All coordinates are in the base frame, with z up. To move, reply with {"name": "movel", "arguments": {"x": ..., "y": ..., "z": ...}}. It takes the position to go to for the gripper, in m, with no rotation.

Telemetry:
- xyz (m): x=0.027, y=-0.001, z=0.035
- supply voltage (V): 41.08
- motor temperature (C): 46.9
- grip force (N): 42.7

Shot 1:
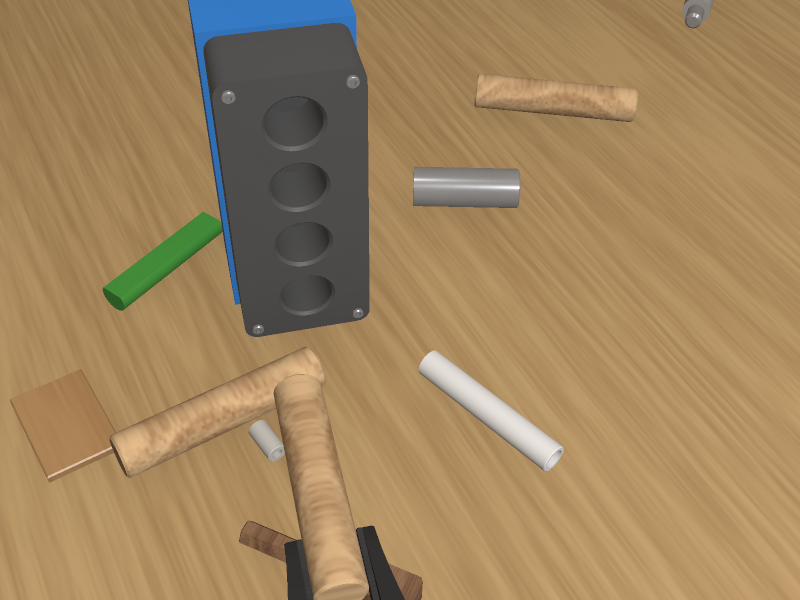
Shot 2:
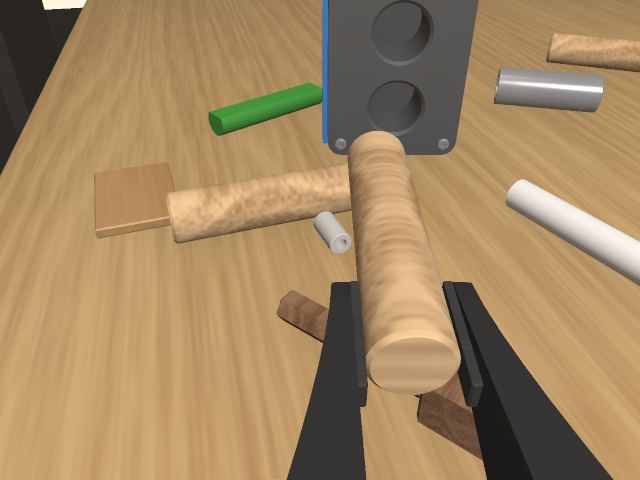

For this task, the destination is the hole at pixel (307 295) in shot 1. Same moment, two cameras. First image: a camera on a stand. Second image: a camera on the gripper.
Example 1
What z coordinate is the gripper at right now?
0.035 m
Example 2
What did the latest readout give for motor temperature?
46.9 C
